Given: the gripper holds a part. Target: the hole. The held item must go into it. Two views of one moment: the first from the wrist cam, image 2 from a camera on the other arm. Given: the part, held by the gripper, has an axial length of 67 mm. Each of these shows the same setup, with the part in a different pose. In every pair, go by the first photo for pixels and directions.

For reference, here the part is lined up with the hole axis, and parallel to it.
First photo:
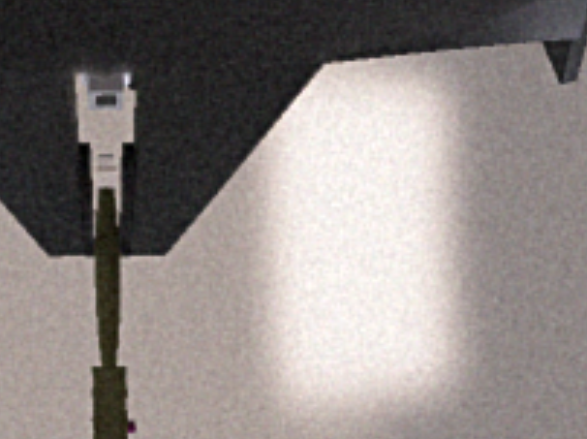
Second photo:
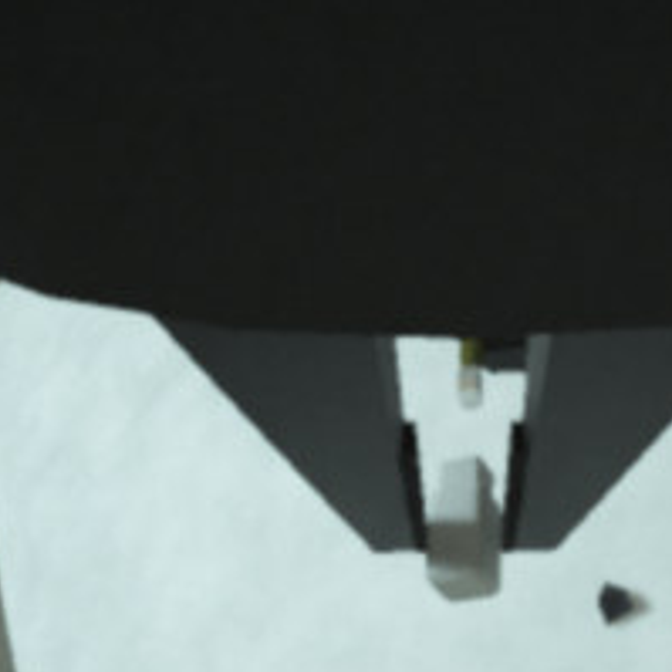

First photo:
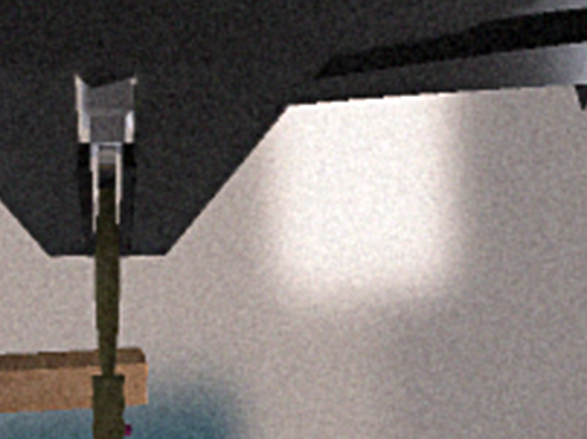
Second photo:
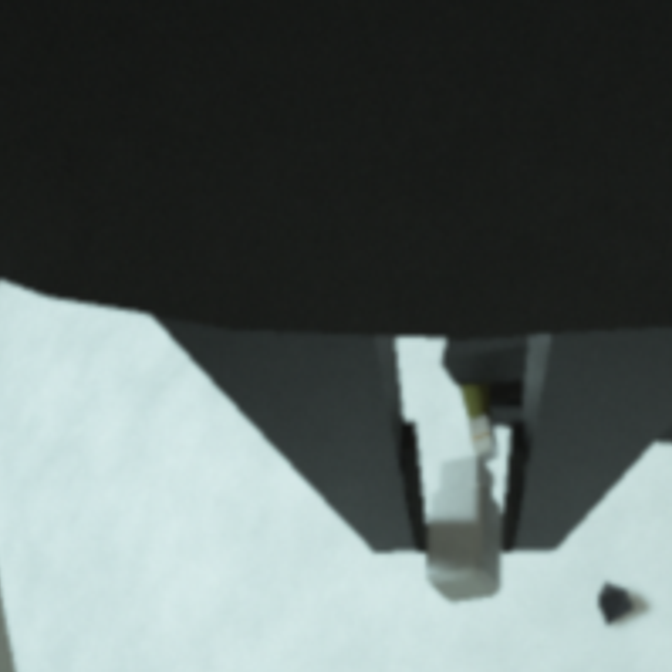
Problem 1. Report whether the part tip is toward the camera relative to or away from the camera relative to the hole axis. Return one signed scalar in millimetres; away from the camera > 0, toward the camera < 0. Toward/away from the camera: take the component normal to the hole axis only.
-3.9
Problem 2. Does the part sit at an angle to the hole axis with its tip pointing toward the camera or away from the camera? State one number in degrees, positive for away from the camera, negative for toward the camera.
-11
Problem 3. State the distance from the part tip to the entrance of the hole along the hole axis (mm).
1.7 mm

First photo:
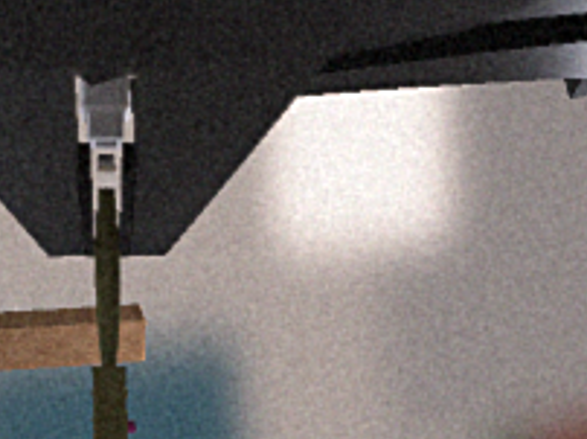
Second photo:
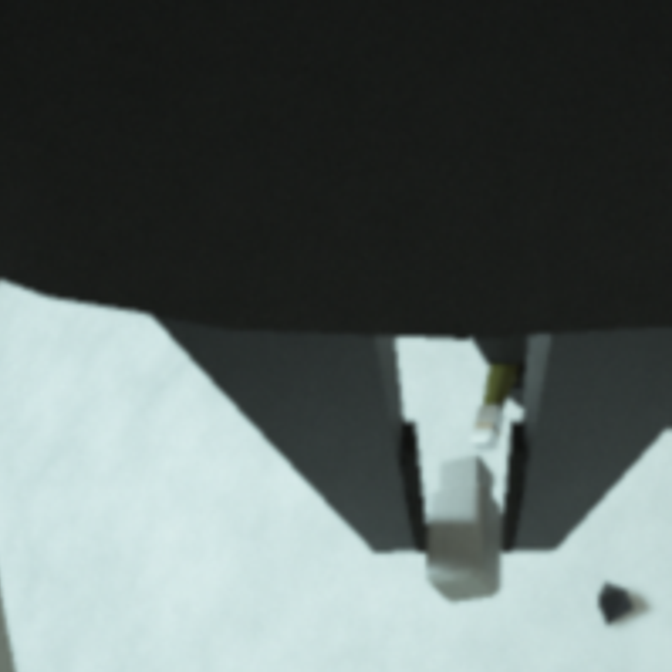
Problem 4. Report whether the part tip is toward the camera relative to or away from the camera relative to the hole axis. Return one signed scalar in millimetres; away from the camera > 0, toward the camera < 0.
-3.0
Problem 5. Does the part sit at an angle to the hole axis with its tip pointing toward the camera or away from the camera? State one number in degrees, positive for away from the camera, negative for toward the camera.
12
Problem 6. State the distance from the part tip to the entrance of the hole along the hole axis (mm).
4.0 mm

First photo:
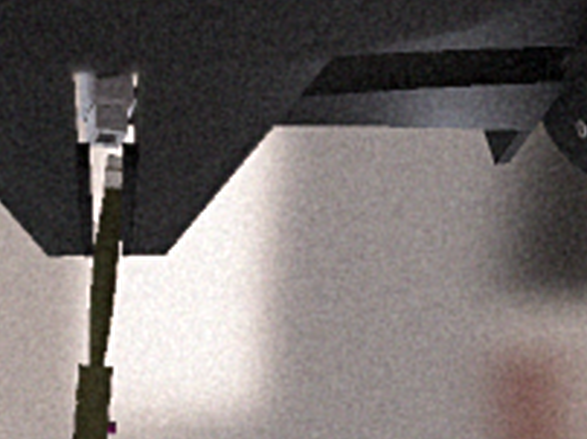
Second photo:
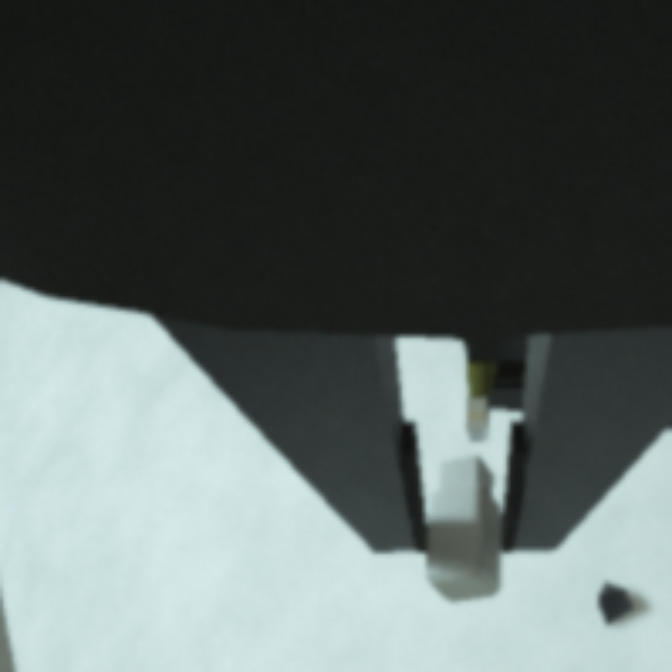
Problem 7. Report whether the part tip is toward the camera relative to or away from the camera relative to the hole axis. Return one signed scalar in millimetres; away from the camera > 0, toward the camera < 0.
-1.8
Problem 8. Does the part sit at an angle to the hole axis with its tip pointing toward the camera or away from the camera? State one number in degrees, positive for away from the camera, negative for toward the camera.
0
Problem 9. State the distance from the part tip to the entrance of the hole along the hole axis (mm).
5.7 mm

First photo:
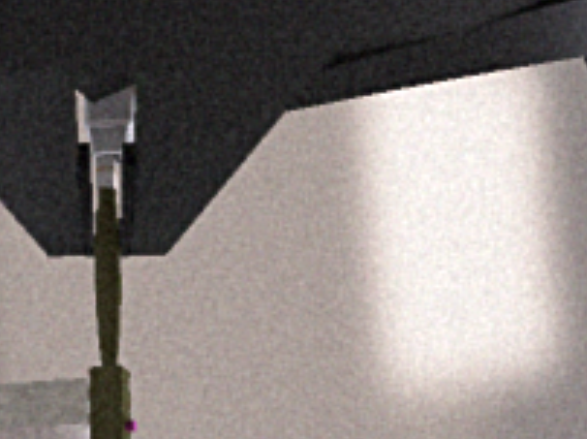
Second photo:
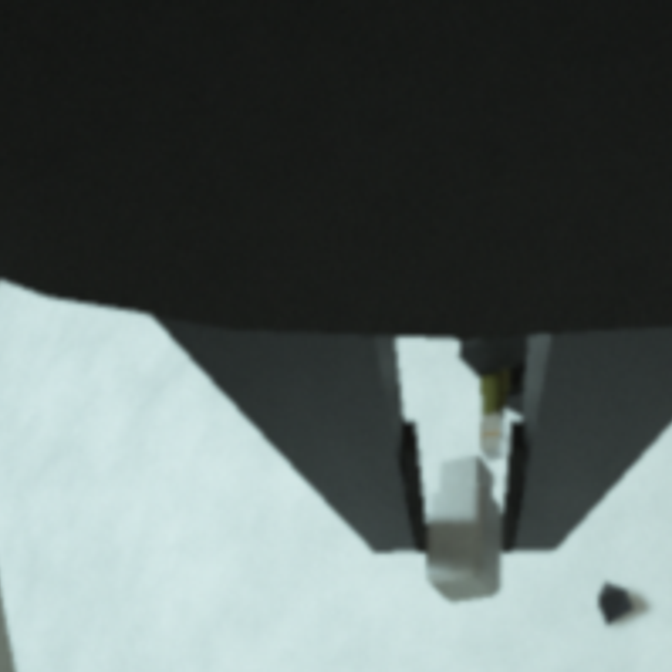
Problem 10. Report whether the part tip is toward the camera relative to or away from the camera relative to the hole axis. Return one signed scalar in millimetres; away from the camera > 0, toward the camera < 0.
-4.7
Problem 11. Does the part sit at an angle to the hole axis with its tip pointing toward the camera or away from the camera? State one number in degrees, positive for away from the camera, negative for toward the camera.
0
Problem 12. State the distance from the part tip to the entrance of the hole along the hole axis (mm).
2.0 mm
